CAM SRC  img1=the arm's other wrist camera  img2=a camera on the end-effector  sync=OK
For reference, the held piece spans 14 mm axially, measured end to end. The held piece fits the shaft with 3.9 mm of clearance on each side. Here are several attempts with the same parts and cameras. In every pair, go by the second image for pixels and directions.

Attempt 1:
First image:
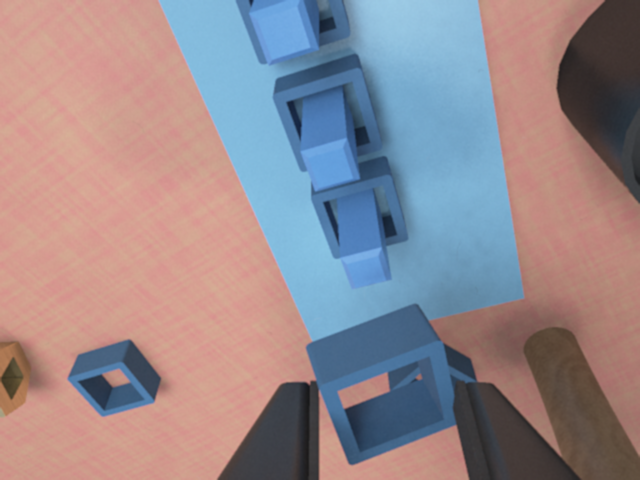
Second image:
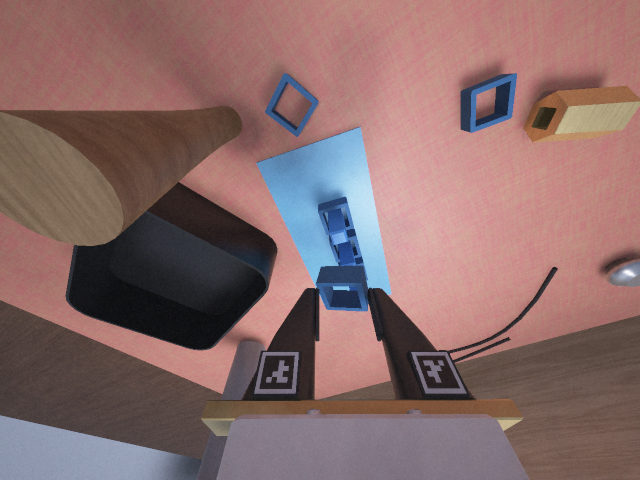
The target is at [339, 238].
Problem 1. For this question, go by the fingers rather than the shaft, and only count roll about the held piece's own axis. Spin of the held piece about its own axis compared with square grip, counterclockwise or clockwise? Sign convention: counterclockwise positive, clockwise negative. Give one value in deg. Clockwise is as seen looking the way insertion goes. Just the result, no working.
16
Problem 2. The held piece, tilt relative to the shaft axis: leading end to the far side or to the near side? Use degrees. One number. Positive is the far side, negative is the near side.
-3
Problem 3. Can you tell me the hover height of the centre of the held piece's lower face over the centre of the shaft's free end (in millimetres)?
41.0 mm

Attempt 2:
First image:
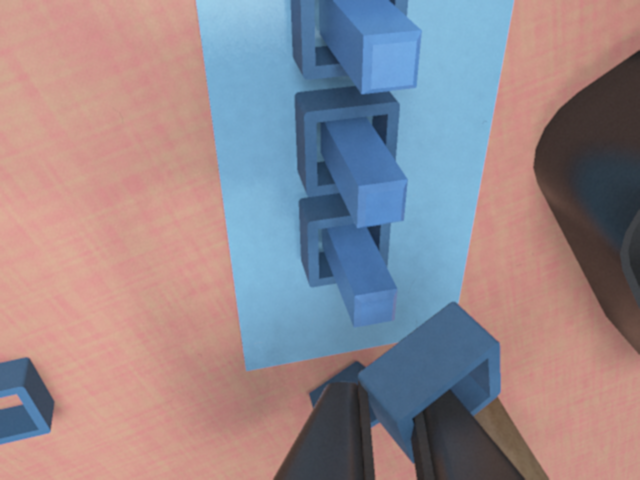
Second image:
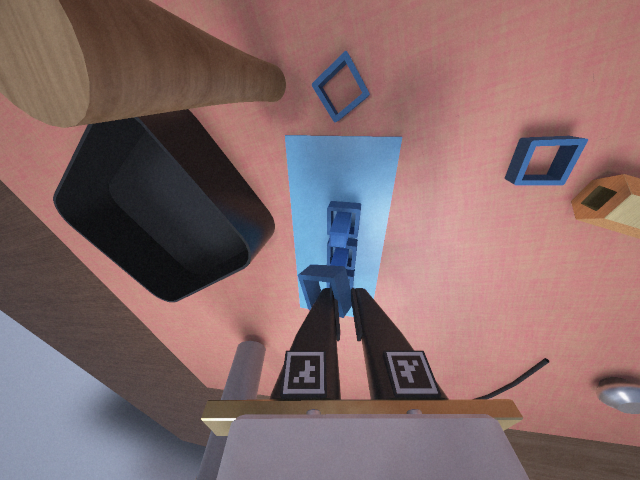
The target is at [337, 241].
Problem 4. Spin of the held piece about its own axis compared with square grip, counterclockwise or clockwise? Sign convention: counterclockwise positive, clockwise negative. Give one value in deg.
17
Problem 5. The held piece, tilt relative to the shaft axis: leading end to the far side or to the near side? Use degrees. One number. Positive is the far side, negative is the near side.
1
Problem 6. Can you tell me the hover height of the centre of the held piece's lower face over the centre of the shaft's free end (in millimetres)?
30.7 mm
